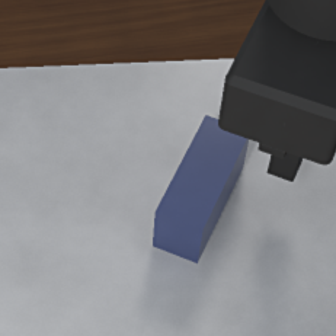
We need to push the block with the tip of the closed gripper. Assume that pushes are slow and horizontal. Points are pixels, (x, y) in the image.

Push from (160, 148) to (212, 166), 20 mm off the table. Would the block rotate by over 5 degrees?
Yes.
